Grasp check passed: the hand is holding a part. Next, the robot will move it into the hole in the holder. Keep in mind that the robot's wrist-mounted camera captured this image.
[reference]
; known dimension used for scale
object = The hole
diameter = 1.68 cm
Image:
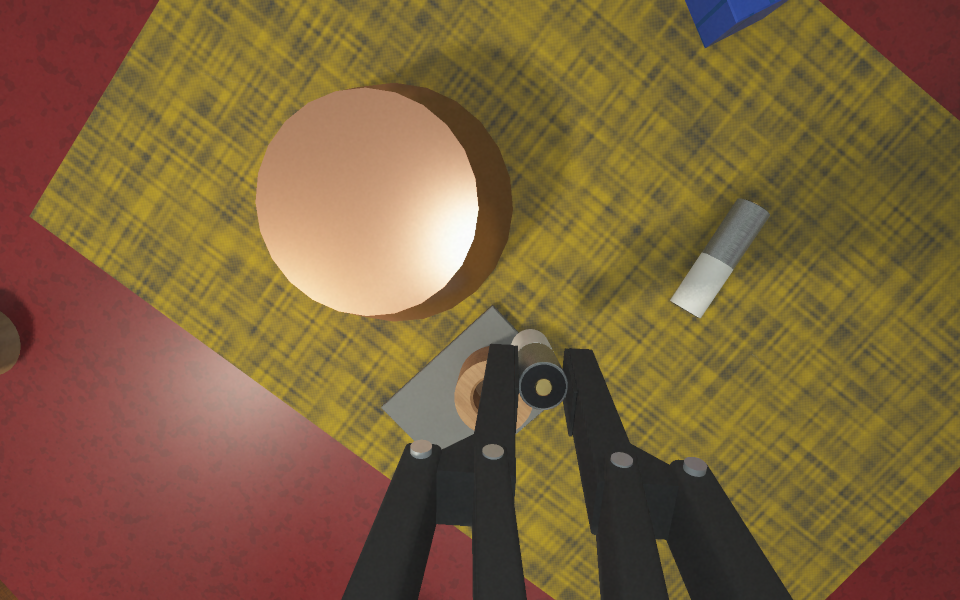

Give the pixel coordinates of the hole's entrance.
(493, 398)
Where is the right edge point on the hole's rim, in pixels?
(514, 397)
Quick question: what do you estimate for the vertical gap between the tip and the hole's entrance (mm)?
10.2 mm
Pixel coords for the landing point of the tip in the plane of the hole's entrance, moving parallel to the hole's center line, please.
(528, 341)
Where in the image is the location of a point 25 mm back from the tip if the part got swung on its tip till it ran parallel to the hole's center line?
(533, 366)
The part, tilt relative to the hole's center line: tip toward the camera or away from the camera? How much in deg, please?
away, 1.4°
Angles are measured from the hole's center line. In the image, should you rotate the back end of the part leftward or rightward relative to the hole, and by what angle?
Leftward, 1.7°
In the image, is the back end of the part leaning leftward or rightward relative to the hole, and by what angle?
Rightward, 1.7°
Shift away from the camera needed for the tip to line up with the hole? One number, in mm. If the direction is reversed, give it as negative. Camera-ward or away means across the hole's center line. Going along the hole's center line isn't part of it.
22.9
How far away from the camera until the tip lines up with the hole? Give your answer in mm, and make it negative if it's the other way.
22.9
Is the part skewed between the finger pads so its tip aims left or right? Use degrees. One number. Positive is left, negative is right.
1.5
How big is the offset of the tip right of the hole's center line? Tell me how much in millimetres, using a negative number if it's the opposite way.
14.9
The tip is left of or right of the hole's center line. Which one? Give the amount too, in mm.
right, 14.9 mm
